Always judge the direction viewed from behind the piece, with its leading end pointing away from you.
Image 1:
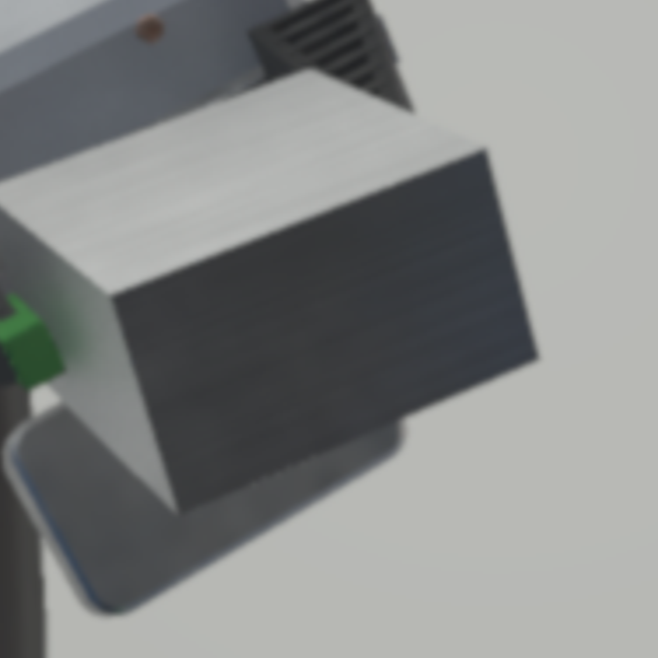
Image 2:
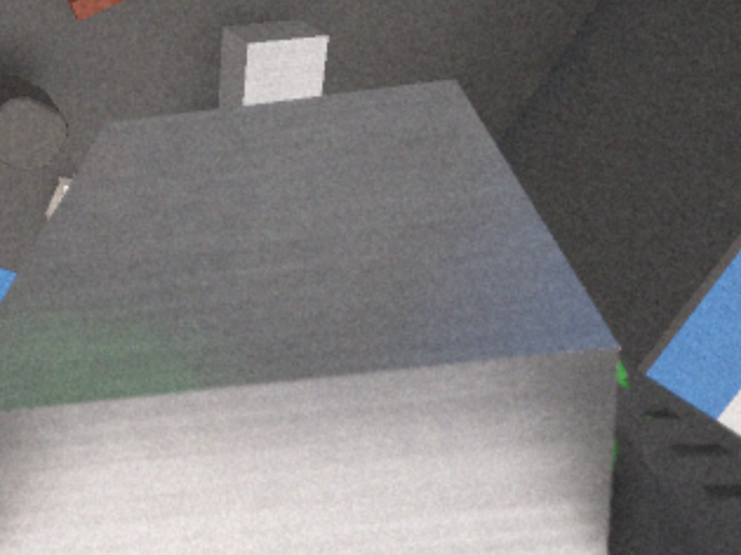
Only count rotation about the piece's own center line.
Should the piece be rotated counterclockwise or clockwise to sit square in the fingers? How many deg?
7° clockwise
